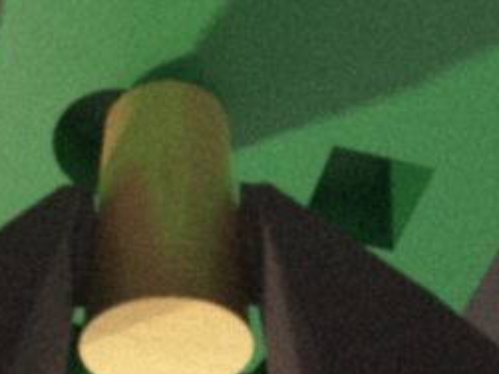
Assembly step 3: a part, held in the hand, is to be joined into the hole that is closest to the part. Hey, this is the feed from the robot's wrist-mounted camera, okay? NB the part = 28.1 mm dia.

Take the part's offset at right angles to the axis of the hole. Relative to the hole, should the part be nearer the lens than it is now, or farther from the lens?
Farther

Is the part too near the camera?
Yes

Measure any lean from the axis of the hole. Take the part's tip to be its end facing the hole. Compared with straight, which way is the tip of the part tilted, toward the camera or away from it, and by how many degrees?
Toward the camera, 10.0°

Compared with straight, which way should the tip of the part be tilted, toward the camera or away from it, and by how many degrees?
Away from the camera, 10.0°

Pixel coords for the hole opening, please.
[117, 145]

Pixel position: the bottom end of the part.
[167, 128]

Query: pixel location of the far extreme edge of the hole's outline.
[115, 198]

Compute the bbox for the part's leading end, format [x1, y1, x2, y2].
[106, 81, 227, 170]

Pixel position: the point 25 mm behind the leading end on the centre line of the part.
[166, 216]

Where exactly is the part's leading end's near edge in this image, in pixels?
[171, 81]

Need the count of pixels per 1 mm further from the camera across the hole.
3.5

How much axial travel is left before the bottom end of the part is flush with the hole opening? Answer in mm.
2.6 mm

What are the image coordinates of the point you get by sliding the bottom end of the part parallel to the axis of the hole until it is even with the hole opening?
[167, 122]

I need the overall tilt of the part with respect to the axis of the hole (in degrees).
10.0
